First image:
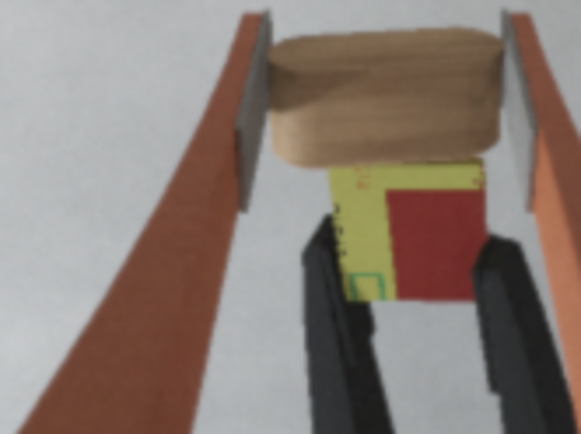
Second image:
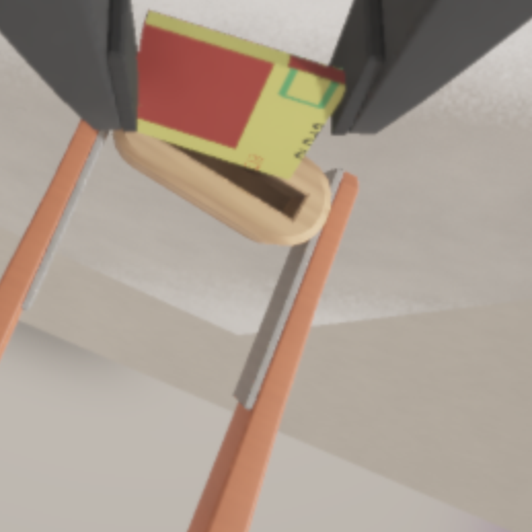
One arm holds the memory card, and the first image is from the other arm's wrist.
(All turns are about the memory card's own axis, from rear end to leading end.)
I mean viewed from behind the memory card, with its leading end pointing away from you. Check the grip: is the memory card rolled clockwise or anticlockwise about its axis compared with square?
clockwise

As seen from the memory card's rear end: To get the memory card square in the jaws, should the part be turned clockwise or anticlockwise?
anticlockwise

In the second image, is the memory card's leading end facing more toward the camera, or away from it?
away

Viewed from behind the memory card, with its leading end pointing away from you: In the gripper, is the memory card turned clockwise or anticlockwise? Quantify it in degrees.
clockwise, 15°

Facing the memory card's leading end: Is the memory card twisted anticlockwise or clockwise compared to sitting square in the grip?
anticlockwise
